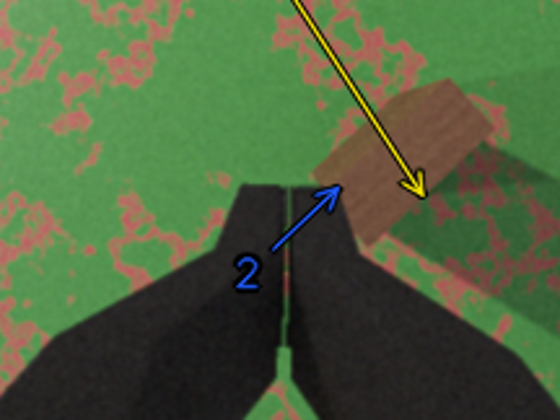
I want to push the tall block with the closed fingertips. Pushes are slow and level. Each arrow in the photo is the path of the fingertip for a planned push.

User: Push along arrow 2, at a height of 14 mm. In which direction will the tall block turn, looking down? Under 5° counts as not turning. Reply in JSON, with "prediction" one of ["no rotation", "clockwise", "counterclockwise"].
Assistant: {"prediction": "no rotation"}
